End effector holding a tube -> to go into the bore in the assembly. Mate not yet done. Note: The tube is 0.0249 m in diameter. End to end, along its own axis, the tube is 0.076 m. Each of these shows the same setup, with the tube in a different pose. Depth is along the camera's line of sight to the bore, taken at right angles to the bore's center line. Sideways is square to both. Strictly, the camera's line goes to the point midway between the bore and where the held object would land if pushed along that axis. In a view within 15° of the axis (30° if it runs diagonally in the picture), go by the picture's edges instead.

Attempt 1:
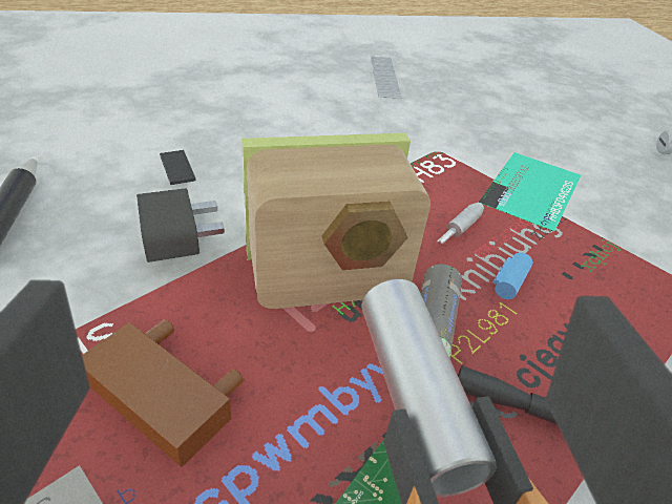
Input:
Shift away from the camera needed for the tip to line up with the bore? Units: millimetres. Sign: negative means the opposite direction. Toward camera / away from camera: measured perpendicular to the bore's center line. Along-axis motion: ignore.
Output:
3.2
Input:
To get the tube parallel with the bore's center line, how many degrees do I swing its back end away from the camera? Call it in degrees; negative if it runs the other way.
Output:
0

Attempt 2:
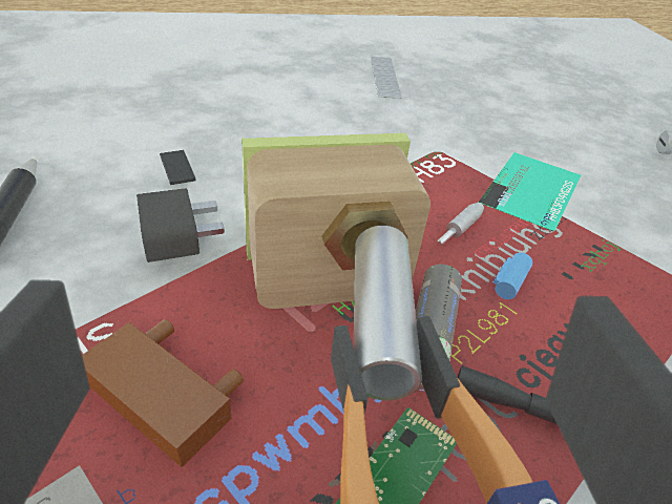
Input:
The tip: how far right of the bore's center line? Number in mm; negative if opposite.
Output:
5.5
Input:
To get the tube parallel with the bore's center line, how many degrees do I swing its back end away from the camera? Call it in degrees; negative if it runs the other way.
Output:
7

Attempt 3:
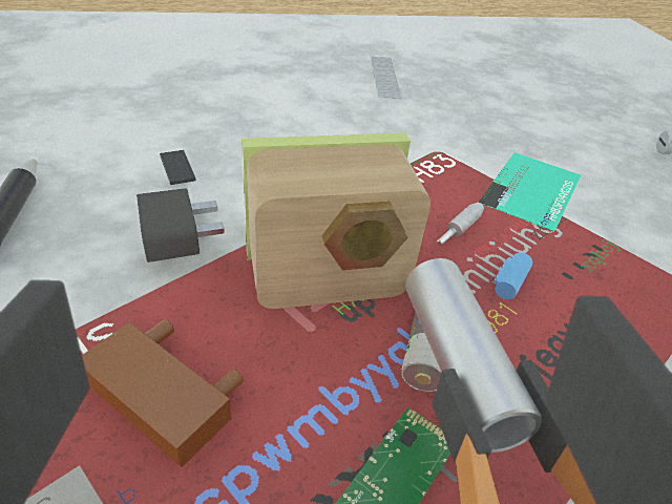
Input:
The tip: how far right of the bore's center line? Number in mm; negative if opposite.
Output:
20.3
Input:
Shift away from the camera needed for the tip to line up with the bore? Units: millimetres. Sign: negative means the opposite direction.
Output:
-9.0
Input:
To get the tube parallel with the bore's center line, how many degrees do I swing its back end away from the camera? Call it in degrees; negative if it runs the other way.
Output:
3

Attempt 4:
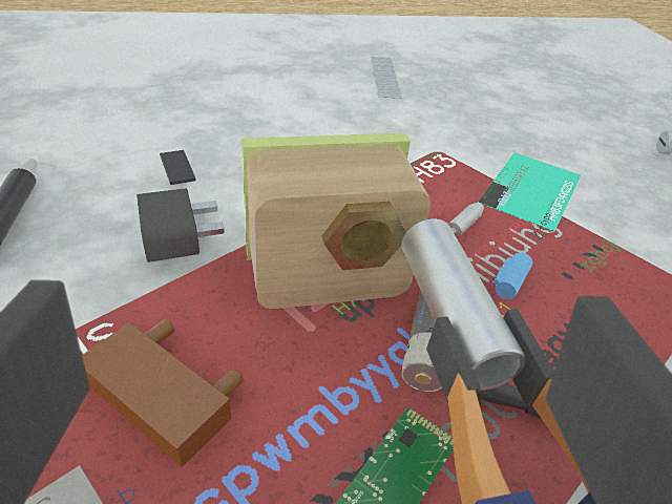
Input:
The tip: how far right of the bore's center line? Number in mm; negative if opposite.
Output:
26.0
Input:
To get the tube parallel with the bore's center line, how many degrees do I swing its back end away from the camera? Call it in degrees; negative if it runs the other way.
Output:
0

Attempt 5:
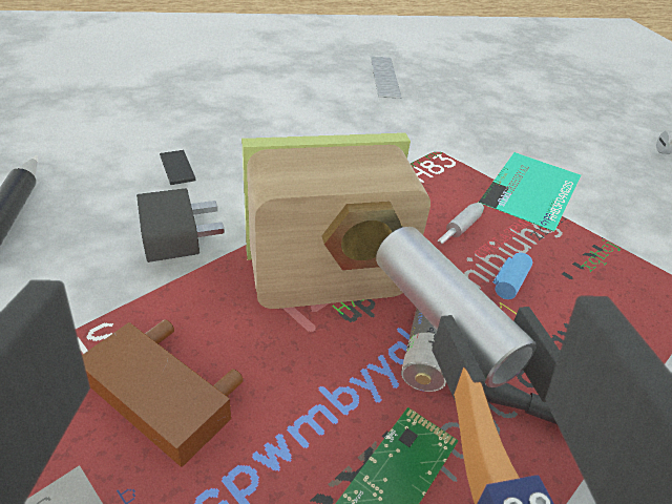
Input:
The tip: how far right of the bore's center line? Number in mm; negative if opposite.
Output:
12.4
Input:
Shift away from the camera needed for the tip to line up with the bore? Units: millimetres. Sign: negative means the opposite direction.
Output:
-5.9
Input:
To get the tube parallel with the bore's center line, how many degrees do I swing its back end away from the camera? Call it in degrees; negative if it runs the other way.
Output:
-7

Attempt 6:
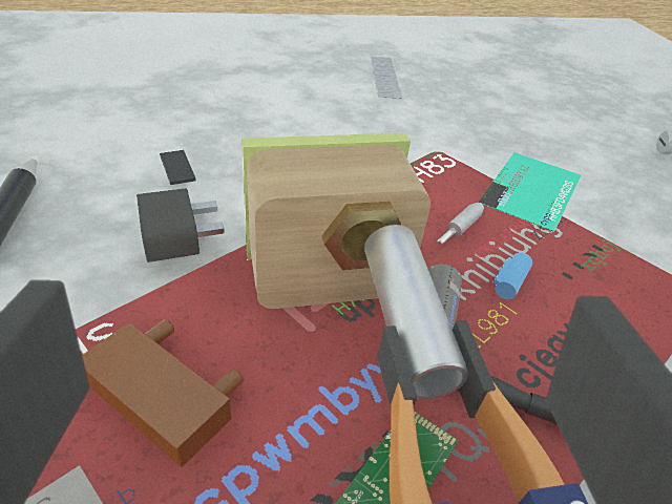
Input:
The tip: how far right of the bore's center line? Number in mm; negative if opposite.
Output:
9.5
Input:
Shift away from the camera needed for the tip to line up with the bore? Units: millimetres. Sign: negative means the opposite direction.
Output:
-5.4
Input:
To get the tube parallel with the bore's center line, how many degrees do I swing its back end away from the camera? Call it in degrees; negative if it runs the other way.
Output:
-2

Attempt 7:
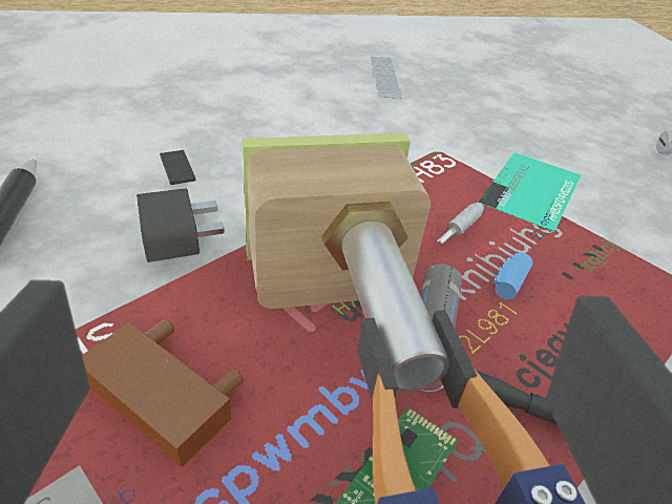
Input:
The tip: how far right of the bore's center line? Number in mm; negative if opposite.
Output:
0.0
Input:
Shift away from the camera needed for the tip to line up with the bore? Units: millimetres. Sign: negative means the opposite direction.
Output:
0.0
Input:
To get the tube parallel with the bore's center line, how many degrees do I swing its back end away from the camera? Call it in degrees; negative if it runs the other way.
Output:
0

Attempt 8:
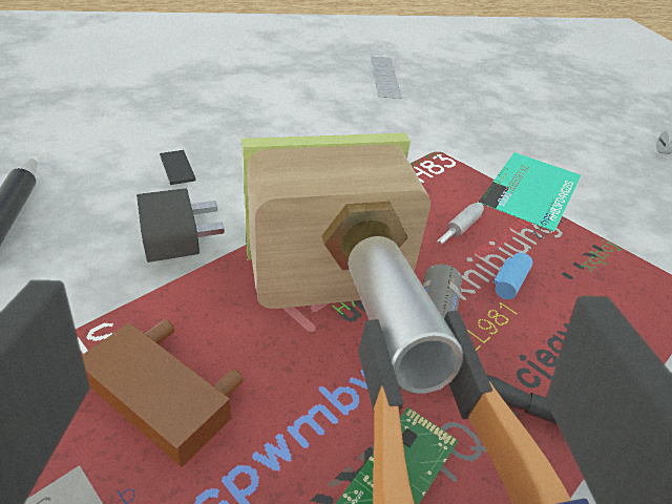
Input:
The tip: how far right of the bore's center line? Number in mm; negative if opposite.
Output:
0.0
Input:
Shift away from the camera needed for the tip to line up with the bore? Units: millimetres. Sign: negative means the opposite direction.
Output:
0.1
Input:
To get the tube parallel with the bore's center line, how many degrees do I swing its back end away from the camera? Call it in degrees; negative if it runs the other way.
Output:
16
